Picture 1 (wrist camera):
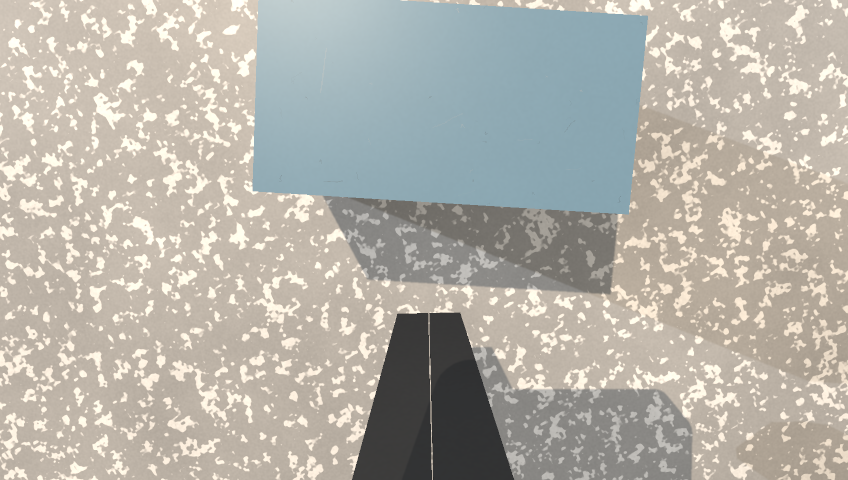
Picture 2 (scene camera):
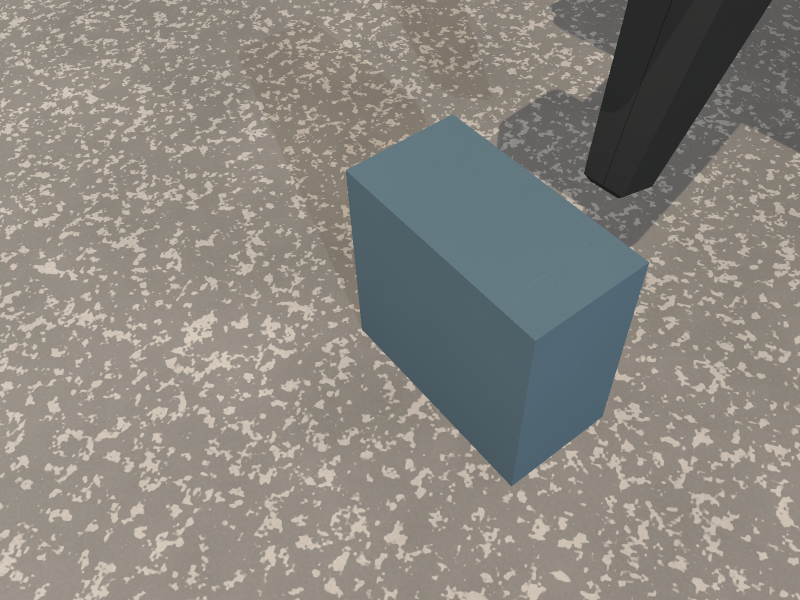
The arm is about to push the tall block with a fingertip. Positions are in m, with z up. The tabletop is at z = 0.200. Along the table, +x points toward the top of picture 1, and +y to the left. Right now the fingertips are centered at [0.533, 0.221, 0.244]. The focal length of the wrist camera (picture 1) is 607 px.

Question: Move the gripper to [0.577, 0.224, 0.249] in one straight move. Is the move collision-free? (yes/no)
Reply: no

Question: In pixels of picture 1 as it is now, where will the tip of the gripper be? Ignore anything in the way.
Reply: [412, 121]

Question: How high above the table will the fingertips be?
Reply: 0.049 m
